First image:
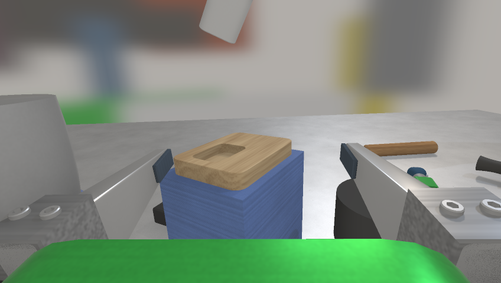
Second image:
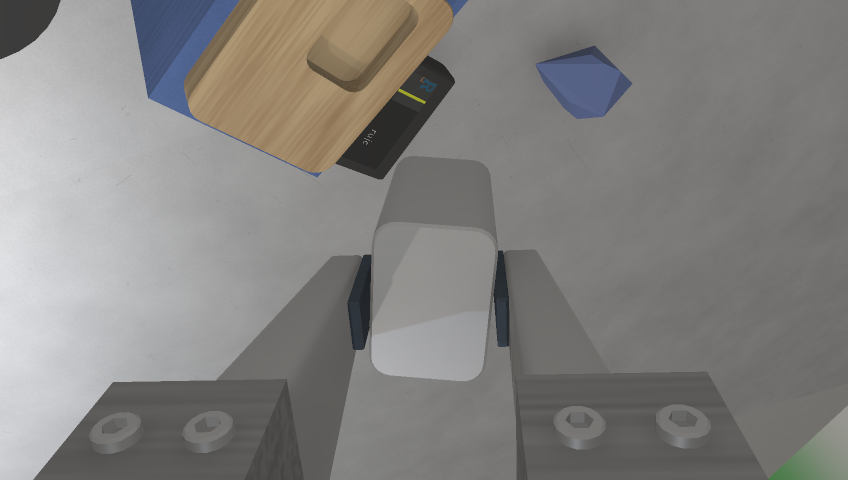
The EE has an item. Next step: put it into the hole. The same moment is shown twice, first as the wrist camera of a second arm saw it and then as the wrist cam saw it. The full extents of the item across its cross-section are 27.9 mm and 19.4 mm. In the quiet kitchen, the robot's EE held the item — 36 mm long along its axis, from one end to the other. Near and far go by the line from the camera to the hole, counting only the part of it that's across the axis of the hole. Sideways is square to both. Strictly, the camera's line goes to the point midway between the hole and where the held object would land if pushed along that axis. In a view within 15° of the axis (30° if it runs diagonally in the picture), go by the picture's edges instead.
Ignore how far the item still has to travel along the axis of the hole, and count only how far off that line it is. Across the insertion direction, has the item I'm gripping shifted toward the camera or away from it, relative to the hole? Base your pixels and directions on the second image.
It has shifted away from the camera.
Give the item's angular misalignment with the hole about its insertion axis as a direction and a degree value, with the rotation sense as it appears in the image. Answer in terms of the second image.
anticlockwise 38 deg
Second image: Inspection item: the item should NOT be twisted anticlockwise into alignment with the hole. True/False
True
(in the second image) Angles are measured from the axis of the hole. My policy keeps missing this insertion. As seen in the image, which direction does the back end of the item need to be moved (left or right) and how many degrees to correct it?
Right, 12 degrees
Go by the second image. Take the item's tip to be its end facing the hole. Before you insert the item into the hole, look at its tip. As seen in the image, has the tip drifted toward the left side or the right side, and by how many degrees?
The right side, 12 degrees
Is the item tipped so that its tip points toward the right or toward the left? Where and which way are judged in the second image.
Its tip points toward the right.
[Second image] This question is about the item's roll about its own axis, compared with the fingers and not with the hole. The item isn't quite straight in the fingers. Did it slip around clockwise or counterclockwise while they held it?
It slipped around clockwise, 7 degrees.
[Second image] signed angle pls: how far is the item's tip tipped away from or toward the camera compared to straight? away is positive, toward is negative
+31°
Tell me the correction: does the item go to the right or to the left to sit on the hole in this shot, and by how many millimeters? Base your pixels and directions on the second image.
To the right, 7 millimeters
